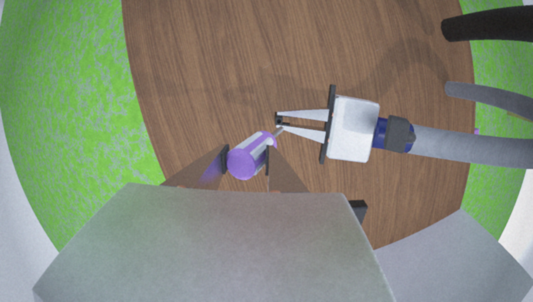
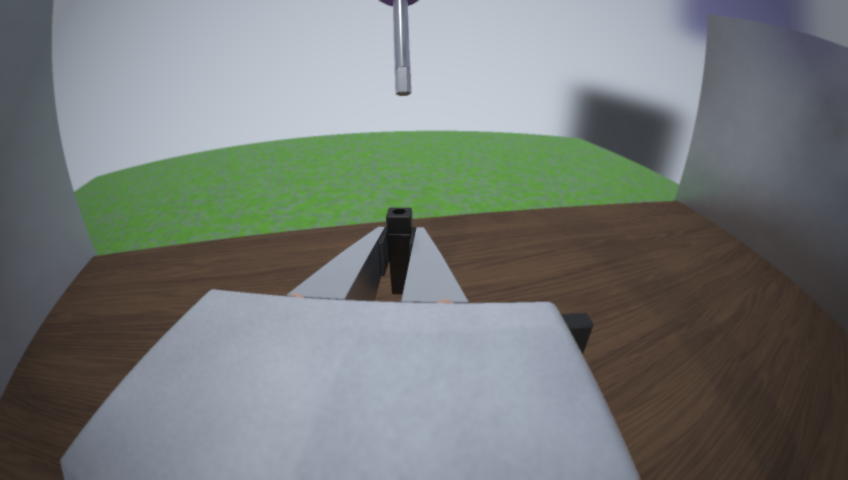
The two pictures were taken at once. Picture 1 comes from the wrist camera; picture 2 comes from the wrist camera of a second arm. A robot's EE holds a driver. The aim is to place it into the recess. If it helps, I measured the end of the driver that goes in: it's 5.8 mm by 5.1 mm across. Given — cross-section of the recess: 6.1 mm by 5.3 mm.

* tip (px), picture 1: [281, 128]
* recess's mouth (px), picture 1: [278, 121]
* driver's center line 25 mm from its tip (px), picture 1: [273, 135]
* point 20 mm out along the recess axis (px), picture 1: [279, 125]
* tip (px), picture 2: [403, 94]
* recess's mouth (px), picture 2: [399, 211]
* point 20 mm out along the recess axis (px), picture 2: [397, 164]
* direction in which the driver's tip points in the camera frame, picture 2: [0.05, 0.98, 0.17]
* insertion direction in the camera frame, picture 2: [0.01, 0.86, 0.50]
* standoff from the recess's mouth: 47.2 mm
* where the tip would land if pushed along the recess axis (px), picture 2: [406, 211]
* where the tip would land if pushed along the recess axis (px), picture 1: [279, 119]
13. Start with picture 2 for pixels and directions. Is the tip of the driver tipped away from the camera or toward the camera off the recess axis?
toward
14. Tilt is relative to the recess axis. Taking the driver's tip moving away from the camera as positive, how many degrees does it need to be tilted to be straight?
21°
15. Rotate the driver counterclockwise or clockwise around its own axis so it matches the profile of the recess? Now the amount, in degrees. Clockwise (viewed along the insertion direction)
Unclear from this view: probably between 24 deg clockwise and 5 deg counterclockwise. I'd look again from closer, or from another side.
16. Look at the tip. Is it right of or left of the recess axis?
right
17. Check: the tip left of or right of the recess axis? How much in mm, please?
right, 3.1 mm
